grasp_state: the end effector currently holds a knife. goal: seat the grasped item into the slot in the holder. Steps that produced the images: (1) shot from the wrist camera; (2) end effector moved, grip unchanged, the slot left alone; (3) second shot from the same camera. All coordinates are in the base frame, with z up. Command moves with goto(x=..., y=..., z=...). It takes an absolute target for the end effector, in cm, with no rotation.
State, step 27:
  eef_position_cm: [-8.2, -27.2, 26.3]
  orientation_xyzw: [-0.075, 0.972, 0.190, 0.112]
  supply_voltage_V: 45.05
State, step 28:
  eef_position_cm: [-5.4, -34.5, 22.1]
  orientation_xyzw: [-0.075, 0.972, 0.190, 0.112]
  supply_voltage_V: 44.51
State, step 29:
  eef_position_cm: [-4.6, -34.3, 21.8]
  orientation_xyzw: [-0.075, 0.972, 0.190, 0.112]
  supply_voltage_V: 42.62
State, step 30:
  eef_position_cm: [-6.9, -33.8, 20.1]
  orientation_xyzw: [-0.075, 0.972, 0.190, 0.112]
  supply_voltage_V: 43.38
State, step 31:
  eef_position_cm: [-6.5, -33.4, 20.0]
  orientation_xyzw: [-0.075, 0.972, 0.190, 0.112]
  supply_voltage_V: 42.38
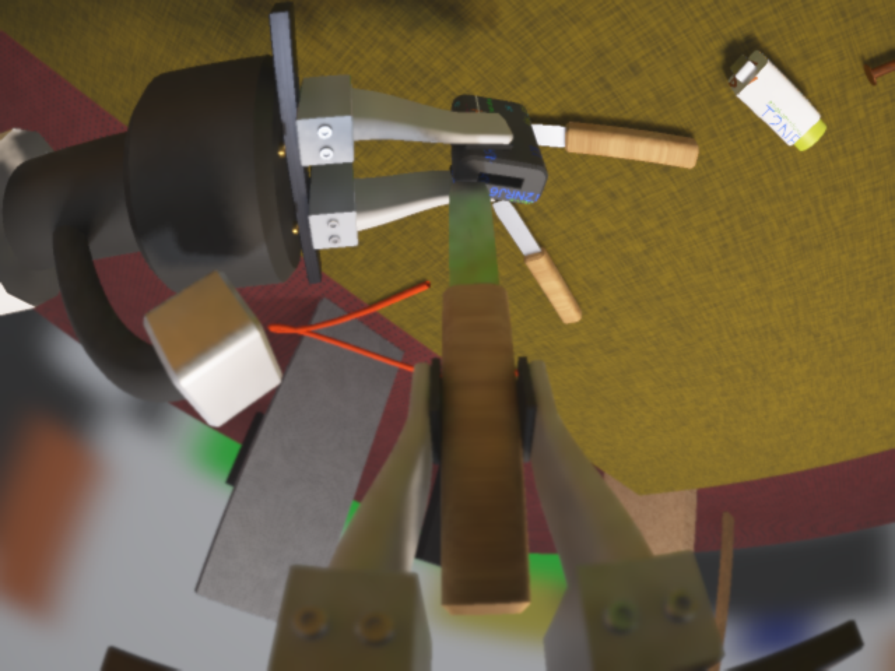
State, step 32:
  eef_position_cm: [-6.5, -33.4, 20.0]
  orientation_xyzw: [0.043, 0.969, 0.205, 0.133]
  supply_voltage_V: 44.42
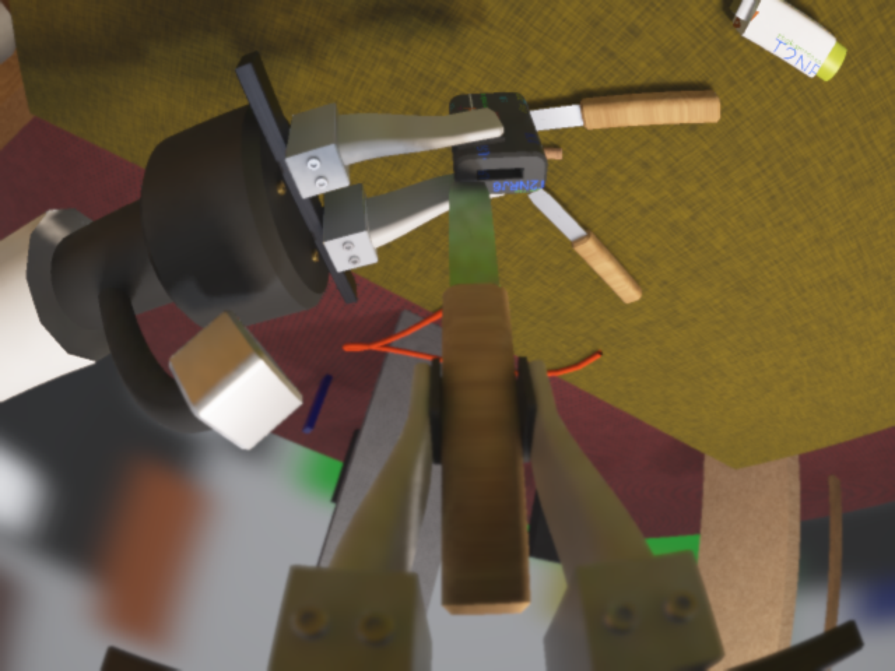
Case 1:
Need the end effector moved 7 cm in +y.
goto(x=-6.5, y=-26.4, z=20.0)
